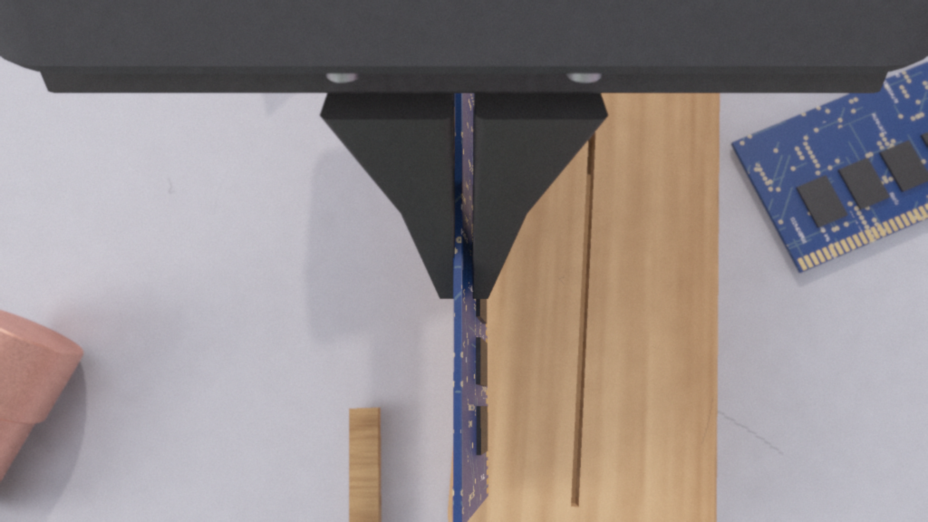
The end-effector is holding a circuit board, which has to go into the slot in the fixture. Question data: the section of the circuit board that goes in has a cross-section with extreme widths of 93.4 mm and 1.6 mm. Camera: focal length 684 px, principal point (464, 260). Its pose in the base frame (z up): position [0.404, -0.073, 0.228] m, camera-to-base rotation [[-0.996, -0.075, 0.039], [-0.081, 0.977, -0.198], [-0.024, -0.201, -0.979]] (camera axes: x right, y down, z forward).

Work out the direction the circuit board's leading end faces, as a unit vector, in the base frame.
[-0.11, 0.00, -0.99]
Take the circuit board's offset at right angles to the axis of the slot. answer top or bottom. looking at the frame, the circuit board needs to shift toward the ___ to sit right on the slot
bottom
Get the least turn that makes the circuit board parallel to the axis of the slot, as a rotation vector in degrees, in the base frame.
[0, -7, 0]
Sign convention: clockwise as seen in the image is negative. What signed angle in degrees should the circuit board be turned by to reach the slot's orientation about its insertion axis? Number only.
-5
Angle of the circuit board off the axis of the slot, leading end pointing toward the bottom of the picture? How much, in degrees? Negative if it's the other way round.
1
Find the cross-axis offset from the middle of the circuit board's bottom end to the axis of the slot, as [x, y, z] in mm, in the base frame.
[-25.0, 0.9, 0.0]
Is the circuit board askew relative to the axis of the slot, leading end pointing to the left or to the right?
Right
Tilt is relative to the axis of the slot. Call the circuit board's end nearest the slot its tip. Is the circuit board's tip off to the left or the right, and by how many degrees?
The right, 6°
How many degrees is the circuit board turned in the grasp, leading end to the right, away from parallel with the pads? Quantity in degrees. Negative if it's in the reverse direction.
8
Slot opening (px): (584, 309)
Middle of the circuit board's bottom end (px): (483, 296)
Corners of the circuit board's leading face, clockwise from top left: (479, 126), (486, 126), (488, 485), (481, 485)
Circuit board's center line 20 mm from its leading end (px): (473, 281)
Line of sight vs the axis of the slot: 11°
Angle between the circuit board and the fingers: 39°
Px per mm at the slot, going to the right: 4.0
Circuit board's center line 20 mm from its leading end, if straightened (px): (484, 282)
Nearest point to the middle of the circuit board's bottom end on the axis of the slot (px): (586, 307)
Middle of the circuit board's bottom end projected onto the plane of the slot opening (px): (483, 298)
